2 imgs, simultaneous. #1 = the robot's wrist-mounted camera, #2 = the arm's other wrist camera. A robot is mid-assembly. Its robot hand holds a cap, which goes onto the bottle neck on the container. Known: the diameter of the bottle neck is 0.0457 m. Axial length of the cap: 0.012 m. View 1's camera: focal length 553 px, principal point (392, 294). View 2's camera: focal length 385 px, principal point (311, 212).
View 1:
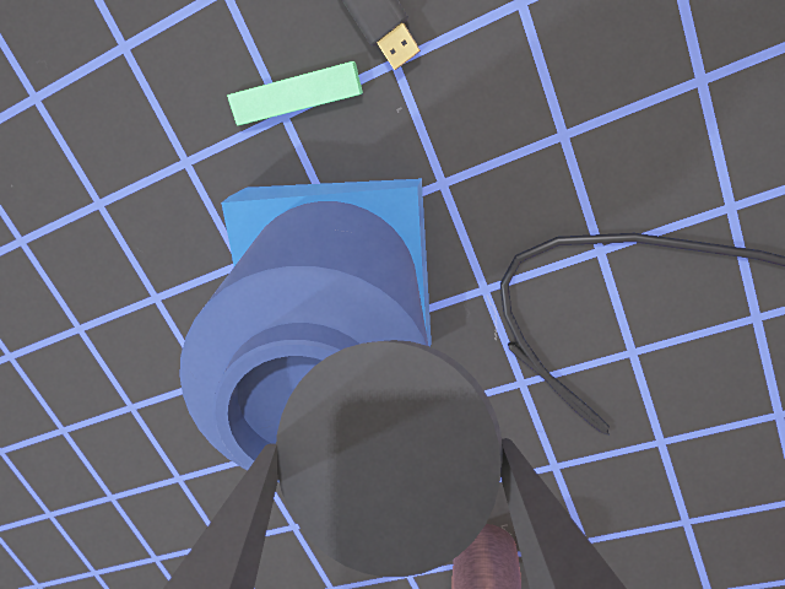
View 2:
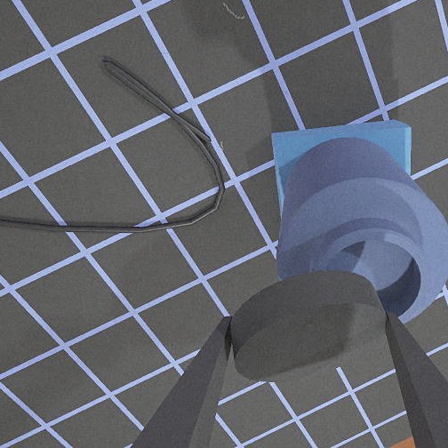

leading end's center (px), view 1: (394, 446)
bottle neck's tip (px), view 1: (299, 418)
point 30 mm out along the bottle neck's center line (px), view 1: (280, 501)
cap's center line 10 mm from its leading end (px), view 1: (384, 456)
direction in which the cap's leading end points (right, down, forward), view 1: [0.23, 0.05, 0.97]
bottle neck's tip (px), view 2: (371, 284)
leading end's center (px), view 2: (305, 314)
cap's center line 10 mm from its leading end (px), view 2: (312, 342)
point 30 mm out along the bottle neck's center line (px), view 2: (386, 339)
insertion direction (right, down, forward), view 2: [-0.02, -0.37, 0.93]
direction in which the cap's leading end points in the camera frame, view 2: [-0.26, -0.71, 0.66]
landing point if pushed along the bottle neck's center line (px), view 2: (304, 290)
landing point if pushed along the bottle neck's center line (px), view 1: (393, 411)
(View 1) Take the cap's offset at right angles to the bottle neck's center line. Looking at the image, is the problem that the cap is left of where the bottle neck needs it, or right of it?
It's right of it.
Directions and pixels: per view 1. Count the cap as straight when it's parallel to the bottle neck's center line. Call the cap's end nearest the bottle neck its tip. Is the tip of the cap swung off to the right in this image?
Yes.
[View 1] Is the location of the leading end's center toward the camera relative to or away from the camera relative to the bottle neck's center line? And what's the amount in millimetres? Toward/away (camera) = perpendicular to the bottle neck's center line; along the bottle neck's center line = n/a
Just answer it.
toward, 5.0 mm
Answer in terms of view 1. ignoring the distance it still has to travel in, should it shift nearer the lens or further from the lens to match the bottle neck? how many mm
further from the lens, 5.0 mm
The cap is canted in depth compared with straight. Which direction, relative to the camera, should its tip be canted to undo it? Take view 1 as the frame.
Toward the camera
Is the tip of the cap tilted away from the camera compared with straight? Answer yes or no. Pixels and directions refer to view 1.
yes
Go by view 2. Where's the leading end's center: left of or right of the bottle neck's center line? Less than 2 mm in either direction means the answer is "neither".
left
